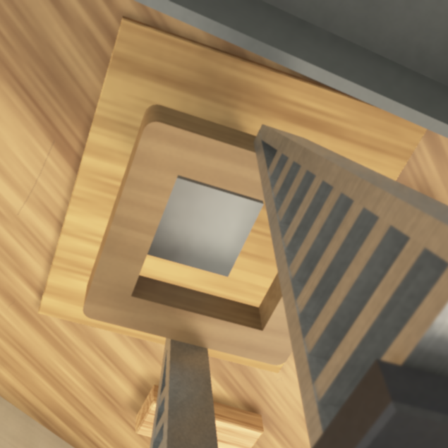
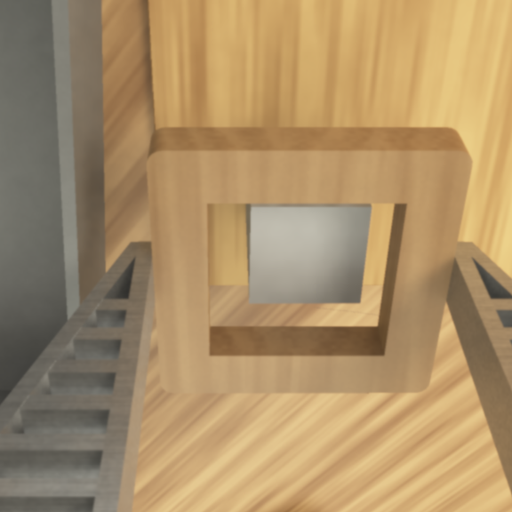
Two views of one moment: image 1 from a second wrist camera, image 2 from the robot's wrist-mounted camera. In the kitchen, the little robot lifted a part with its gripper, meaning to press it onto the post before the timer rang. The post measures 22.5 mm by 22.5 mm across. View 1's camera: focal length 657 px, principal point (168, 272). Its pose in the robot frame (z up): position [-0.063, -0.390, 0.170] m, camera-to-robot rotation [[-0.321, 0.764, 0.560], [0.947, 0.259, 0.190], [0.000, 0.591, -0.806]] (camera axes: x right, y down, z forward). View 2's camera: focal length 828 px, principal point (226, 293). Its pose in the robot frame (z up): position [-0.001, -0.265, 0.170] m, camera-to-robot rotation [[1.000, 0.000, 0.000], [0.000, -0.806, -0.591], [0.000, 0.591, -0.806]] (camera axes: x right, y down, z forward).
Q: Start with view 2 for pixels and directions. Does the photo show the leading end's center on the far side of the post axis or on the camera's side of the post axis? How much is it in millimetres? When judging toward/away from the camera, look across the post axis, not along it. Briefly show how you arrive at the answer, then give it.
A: View 2: leading end at (298, 256), post at (307, 257)
View 1: leading end at (221, 237), post at (201, 229)
Let g be the gap along the axis, d the offset away from view 2's camera, and s the offset to the right in view 2
s ≈ -1.8 mm
In view 2 it looks -0.4 mm out along the axis: 0.56 g + 0.83 d + 0.01 s = -0.4
In view 1 it looks 2.2 mm out along the axis: 0.54 g - 0.21 d + 0.82 s = 2.2
Solving: g = 5.3 mm, d = -4.0 mm
So: 4.0 mm to the camera's side
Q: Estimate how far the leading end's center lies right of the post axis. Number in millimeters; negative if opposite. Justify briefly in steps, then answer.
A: Leading end at (298, 256), post at (307, 257)
Gap along the axis ≈ 5.3 mm
Pushed straight on, it lands at (296, 241)
Its miss has a component of 9.6 px left
Scale that way ≈ 5.22 px/mm
Offset = 9.6 / 5.22 = 1.8 mm
So: -1.8
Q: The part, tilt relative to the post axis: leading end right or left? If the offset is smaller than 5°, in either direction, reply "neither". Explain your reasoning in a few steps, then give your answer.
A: Leading end at (298, 256)
10 mm back along its center line: (302, 288)
If it were straight, that would be at (302, 288)
The difference has a component of 0.0 px right
At about 5.69 px/mm, that's 0.0 / 5.69 = 0.0 mm
Its tail end leans asin(0.0 / 10) = 0° that way
So: neither
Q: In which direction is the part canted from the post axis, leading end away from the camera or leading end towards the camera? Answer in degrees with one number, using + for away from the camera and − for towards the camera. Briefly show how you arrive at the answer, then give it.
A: If it were straight, the part would be seen about 34° from end-on
It's seen about 34° from end-on
Its tail end leans 34 - 34 = 0°
So: 0
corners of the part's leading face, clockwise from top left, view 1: (148, 100), (377, 174), (277, 343), (84, 292)
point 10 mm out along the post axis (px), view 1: (203, 253)
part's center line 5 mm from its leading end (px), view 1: (222, 249)
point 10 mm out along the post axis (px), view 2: (312, 287)
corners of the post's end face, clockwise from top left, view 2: (250, 206), (372, 206), (360, 303), (248, 303)
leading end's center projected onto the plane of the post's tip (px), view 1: (220, 225)
